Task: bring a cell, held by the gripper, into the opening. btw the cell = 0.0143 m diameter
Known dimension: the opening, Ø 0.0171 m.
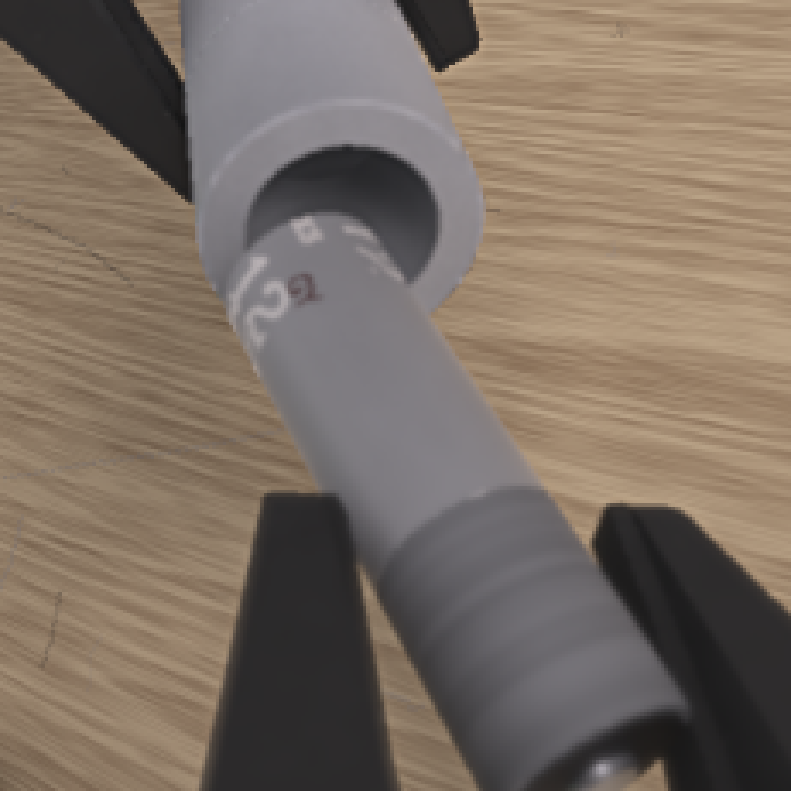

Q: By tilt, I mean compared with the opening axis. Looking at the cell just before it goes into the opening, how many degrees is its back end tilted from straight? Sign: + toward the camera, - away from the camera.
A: -13°

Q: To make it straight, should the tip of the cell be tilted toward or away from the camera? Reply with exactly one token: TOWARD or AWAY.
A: AWAY

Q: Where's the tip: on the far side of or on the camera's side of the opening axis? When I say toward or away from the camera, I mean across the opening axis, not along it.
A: Far side

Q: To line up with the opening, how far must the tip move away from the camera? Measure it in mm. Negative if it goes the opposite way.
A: -2.0

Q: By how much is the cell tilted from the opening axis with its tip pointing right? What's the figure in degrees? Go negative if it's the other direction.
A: -15
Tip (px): [301, 277]
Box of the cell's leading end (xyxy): [223, 211, 376, 339]
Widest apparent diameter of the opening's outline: 197 px
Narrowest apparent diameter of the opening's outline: 166 px
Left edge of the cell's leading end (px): [224, 310]
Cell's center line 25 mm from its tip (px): [431, 493]
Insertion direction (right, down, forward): [-0.03, -0.49, 0.87]
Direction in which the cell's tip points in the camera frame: [-0.32, -0.59, 0.74]
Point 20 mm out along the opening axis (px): [378, 374]
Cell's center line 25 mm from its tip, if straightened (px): [338, 472]
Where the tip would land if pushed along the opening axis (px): [298, 263]
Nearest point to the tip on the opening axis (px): [346, 246]
